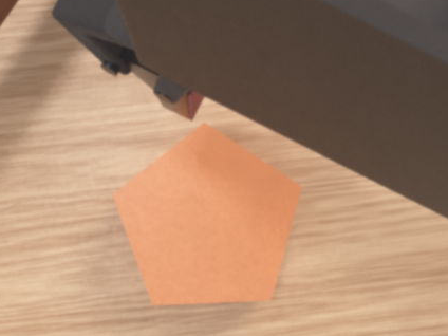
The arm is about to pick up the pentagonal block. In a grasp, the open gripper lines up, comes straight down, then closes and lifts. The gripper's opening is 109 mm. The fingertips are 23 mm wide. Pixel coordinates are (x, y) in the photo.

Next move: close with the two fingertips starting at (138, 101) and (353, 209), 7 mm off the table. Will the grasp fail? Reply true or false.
false
